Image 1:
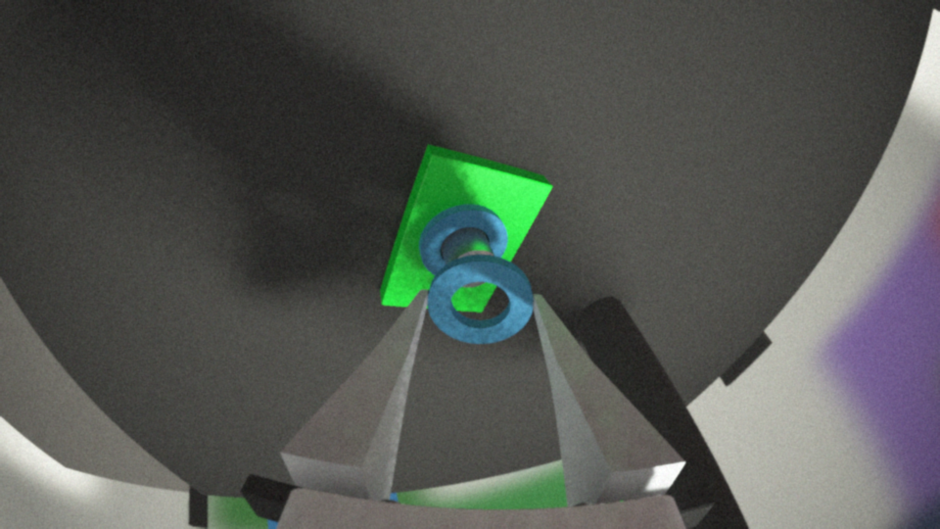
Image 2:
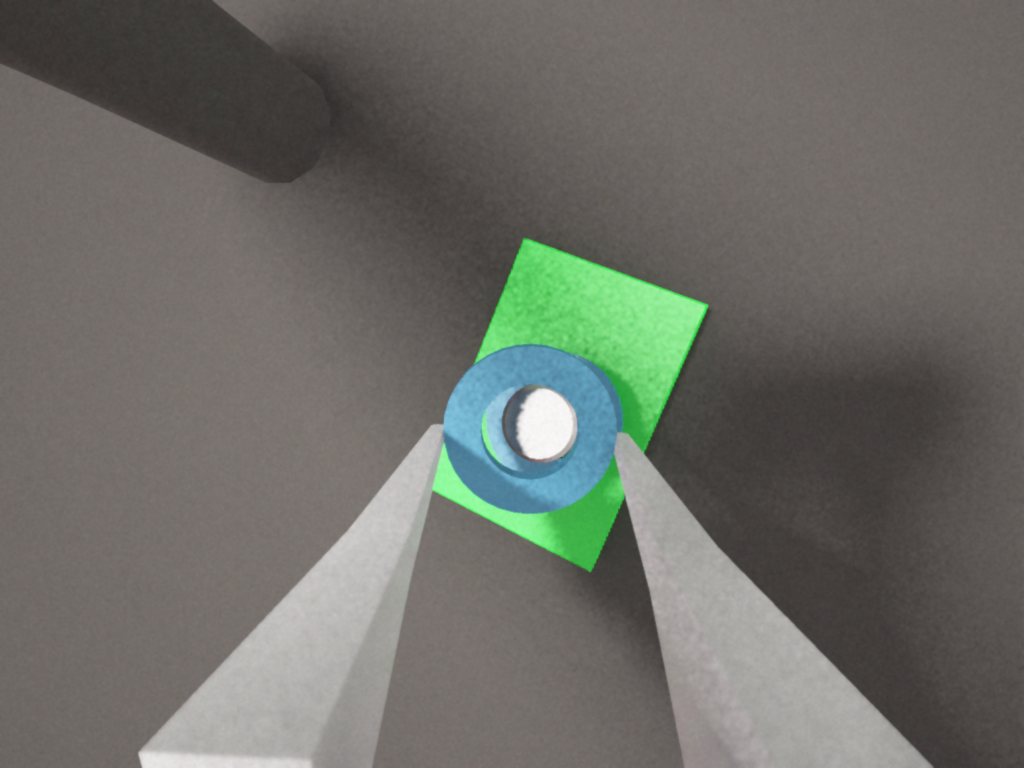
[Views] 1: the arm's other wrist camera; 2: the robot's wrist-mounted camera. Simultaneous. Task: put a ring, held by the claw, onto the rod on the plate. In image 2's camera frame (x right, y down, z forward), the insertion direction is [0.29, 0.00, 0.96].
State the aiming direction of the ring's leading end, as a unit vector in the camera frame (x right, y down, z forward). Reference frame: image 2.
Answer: [0.01, -0.19, 0.98]
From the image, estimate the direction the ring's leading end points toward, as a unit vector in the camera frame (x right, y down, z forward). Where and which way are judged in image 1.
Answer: [0.03, -0.54, 0.84]
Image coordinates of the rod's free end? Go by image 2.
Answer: (538, 423)
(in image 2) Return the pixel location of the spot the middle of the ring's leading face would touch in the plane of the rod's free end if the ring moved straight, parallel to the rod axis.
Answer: (543, 422)
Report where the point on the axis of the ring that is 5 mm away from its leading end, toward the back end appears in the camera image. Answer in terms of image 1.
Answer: (480, 305)
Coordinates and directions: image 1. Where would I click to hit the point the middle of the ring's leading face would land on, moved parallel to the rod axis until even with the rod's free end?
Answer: (470, 272)
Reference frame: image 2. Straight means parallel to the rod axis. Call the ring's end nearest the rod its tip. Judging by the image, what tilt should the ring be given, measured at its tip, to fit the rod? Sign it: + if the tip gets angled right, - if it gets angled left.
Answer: 16°
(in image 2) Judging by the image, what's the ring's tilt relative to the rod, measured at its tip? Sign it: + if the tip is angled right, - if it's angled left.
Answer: -16°
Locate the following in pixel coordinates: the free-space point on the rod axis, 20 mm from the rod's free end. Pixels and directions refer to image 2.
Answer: (519, 428)
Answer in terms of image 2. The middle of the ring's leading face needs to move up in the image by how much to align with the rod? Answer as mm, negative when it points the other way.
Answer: 0
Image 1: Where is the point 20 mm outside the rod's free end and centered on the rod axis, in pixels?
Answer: (486, 302)
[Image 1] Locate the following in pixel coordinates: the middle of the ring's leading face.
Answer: (480, 298)
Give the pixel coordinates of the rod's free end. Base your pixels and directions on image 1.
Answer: (474, 271)
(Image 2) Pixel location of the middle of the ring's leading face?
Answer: (529, 426)
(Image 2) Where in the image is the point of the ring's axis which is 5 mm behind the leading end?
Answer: (529, 431)
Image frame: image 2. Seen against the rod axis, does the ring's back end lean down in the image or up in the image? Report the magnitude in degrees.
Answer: 11° down
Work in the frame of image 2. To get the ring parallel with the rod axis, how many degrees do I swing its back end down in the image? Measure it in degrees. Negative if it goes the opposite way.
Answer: -11
